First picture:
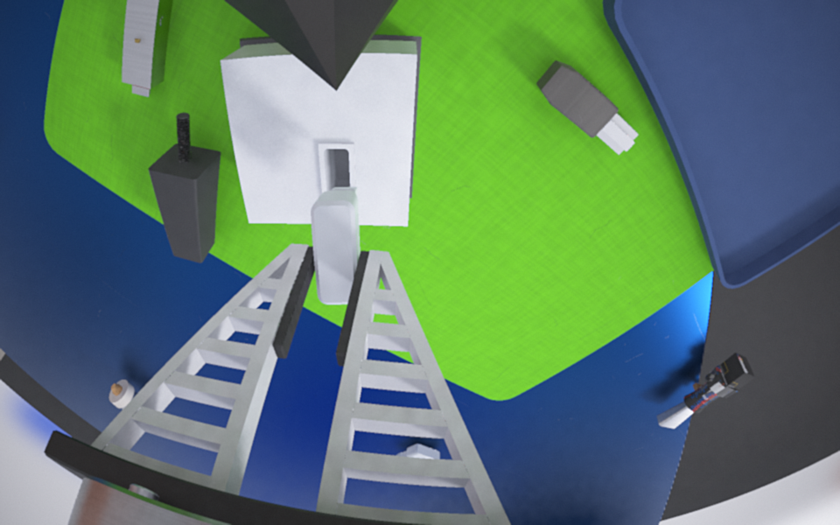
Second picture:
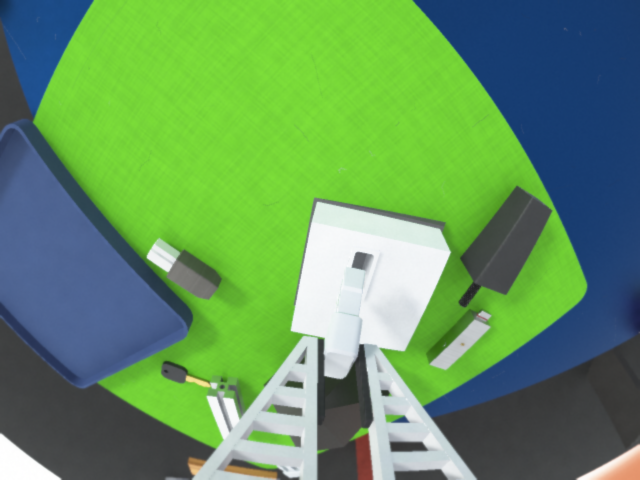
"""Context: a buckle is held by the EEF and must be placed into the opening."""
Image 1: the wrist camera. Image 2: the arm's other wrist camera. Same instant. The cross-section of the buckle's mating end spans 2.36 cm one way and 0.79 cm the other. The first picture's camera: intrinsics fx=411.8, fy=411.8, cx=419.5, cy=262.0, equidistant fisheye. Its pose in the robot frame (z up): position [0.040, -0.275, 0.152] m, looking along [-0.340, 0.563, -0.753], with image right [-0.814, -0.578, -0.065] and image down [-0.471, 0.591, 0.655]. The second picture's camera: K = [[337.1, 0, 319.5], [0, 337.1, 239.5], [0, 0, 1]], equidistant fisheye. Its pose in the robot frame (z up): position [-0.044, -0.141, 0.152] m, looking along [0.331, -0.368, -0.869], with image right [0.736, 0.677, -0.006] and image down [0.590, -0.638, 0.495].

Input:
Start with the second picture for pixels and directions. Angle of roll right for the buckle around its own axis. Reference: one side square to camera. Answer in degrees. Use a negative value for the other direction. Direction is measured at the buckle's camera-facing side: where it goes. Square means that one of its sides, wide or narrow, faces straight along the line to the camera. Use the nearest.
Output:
5

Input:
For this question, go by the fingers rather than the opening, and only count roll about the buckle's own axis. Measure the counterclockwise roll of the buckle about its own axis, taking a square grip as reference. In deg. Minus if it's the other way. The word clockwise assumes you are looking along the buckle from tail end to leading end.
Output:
4

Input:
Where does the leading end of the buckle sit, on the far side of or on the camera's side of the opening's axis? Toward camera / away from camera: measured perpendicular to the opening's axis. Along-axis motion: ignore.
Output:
camera's side

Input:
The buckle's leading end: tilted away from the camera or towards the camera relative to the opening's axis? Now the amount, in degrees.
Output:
towards, 19 degrees

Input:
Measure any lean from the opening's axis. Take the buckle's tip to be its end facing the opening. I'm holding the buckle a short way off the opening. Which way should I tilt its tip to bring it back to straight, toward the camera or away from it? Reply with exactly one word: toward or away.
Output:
away
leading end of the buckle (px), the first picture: (346, 218)
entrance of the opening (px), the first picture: (337, 179)
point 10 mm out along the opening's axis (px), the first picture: (333, 194)
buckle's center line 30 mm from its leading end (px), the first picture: (337, 247)
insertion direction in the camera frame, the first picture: [-0.02, -0.66, 0.75]
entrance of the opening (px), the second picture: (358, 275)
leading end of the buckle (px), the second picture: (350, 283)
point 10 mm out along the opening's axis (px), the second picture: (358, 288)
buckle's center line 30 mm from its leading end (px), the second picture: (338, 350)
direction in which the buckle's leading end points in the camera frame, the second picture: [0.19, -0.74, 0.65]
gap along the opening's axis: 15.8 mm
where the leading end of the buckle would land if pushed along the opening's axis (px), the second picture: (351, 262)
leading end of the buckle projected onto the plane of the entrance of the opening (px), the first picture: (351, 193)

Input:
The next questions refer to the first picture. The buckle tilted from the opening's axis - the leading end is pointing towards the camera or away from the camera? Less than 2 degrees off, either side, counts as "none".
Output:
away

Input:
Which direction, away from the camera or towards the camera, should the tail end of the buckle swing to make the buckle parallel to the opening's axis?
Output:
away

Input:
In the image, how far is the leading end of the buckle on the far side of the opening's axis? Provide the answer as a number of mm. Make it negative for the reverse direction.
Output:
4.4
